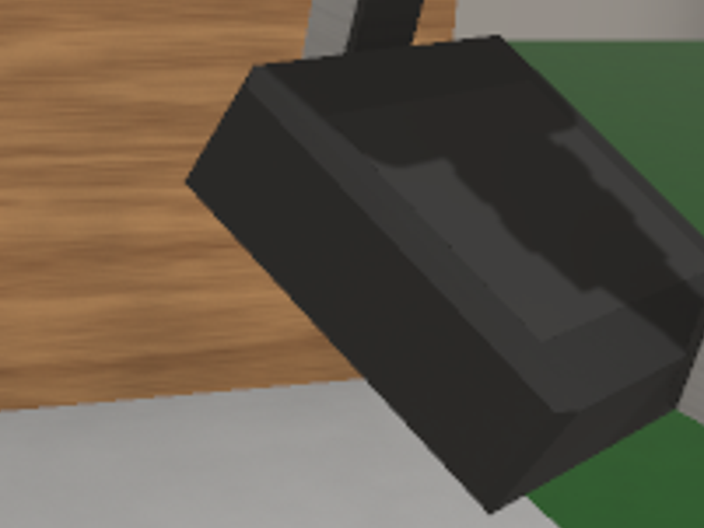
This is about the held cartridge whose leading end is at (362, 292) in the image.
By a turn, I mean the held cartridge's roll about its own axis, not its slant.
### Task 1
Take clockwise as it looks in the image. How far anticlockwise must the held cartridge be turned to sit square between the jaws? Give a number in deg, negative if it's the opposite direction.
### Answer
20
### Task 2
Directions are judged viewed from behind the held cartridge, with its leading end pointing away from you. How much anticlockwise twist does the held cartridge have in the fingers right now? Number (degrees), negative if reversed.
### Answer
20
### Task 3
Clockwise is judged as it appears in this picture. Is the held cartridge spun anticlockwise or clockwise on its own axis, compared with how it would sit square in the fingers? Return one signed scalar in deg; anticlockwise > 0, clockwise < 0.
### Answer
-20
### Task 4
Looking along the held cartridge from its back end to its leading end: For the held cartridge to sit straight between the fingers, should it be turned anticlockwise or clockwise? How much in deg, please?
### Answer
20 degrees clockwise
